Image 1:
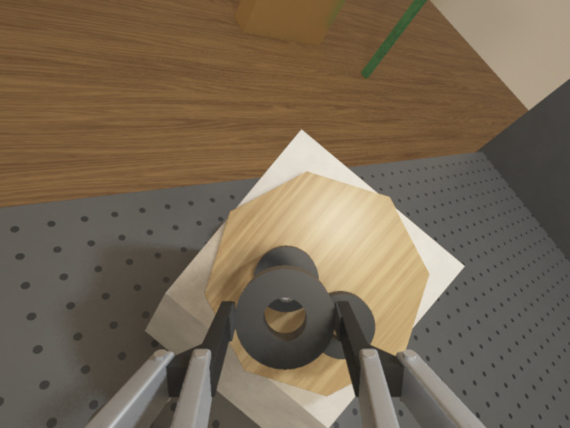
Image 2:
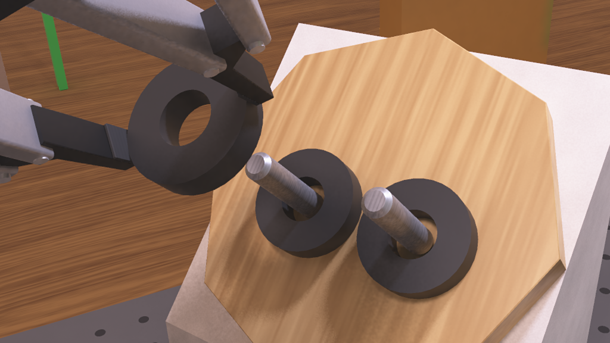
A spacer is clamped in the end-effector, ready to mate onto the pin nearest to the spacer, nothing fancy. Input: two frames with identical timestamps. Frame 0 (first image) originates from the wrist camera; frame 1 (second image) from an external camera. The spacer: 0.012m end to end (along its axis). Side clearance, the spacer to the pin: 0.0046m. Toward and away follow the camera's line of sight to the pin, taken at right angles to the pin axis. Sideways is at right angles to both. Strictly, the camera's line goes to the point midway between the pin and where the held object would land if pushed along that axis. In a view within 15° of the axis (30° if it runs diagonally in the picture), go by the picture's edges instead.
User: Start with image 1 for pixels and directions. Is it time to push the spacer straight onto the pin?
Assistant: Yes. It's lined up and straight, so push it straight on.
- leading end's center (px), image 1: (284, 312)
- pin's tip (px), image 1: (286, 293)
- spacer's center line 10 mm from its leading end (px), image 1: (284, 318)
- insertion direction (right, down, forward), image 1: [0.00, -0.01, 1.00]
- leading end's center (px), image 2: (203, 131)
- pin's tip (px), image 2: (255, 164)
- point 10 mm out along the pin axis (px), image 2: (243, 155)
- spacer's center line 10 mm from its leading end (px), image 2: (187, 119)
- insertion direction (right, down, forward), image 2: [0.43, 0.35, 0.83]
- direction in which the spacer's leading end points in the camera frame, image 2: [0.43, 0.35, 0.83]
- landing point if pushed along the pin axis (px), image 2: (254, 167)
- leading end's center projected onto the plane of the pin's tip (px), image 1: (284, 295)
